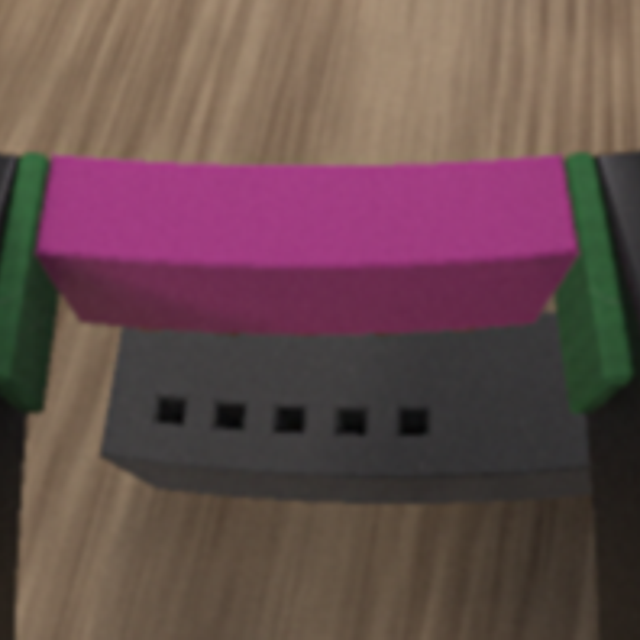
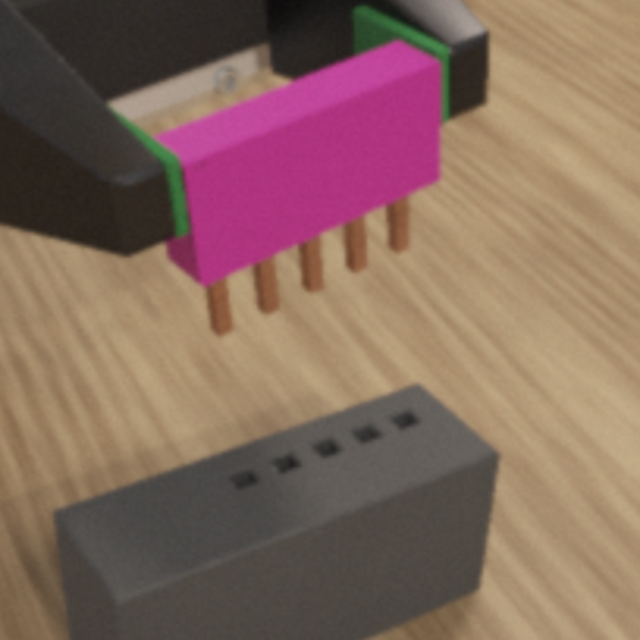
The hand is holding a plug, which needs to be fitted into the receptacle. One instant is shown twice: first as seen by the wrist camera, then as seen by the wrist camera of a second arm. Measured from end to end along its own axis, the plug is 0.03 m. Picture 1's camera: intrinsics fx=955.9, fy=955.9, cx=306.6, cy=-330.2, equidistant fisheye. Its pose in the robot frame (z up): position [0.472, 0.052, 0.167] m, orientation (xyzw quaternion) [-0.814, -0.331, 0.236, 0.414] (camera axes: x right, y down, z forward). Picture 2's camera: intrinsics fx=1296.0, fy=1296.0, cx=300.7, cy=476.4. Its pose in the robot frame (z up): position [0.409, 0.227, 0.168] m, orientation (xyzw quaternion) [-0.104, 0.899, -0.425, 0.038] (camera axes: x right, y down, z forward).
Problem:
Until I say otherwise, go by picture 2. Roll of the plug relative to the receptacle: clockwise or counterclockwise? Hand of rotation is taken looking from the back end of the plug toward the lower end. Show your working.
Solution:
Across its lower end, its midline runs from [215, 333] to [404, 245]
Matched to the receptacle, that would run from [211, 330] to [409, 248]
So it's rolled about 4° counterclockwise
Final answer: counterclockwise
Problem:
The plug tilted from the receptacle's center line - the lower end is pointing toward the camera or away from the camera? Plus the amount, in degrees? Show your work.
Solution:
Lower end at [313, 288]
30 mm back along its center line: [298, 99]
If it were straight, that would be at [318, 93]
The difference has a component of 5.8 px toward the camera
At about 3.1 px/mm, that's 5.8 / 3.1 = 1.9 mm
Its back end leans asin(1.9 / 30) = 4° that way, so its lower end points away from the camera
Final answer: 4 degrees away
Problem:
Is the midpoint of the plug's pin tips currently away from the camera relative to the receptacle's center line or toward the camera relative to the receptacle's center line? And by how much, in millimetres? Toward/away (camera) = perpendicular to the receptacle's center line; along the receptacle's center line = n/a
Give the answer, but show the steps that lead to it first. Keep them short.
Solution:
Picture 2: lower end at [313, 288], receptacle at [326, 446]
Picture 1: lower end at [307, 326], receptacle at [290, 419]
Let g be the gap along the axis, d the offset away from picture 2's camera, and s the offset to the right in picture 2
s ≈ -2.9 mm
In picture 2 it looks 23.4 mm out along the axis: 0.79 g + 0.62 d + 0.01 s = 23.4
In picture 1 it looks 6.8 mm across the axis (right is positive): -0.93 d - 0.38 s = 6.8
Solving: g = 34.5 mm, d = -6.1 mm
Final answer: 6.1 mm toward
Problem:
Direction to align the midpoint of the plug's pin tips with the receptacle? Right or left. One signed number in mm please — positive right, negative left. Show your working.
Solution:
Lower end at [313, 288], receptacle at [326, 446]
Gap along the axis ≈ 34.6 mm
Pushed straight in, it lands at [307, 469]
Its miss has a component of 17.4 px left
Scale that way ≈ 6.01 px/mm
Offset = 17.4 / 6.01 = 2.9 mm
Final answer: 2.9
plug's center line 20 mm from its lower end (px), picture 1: [307, 260]
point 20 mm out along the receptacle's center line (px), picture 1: [268, 386]
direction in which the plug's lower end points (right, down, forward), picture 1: [0.00, 0.83, 0.55]
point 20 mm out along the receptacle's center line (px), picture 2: [330, 347]
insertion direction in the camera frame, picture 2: [-0.02, 0.77, 0.64]
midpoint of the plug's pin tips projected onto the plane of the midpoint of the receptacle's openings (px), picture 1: [335, 397]
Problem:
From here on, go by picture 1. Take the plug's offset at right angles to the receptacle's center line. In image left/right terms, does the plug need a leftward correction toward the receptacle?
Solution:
Yes
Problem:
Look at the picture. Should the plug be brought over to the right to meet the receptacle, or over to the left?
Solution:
left
